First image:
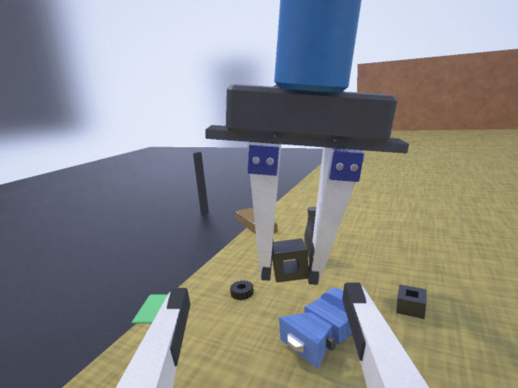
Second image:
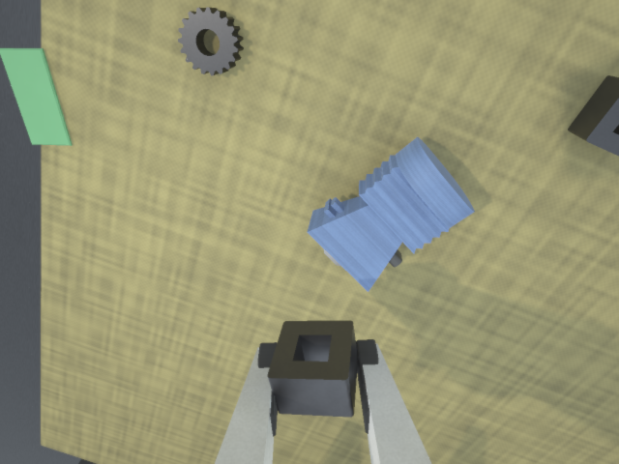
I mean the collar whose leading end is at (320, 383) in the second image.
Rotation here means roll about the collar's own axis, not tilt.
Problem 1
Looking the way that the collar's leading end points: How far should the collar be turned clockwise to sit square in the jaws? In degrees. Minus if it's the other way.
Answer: -10

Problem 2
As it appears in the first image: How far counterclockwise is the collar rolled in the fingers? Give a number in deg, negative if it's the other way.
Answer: 10

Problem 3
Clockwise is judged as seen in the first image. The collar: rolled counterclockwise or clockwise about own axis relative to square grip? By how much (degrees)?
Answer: Counterclockwise, 10 deg

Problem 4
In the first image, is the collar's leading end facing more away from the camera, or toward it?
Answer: Toward

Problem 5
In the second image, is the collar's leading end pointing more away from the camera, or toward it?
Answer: Away
